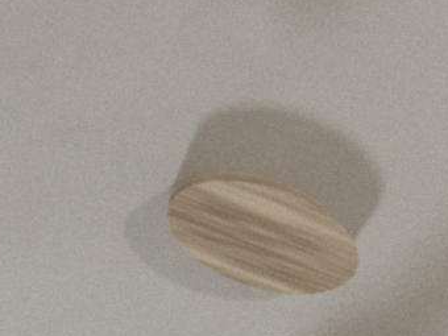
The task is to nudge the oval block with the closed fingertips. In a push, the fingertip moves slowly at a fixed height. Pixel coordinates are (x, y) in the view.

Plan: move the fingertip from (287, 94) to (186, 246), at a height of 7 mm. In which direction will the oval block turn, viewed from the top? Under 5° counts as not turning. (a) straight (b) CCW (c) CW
b
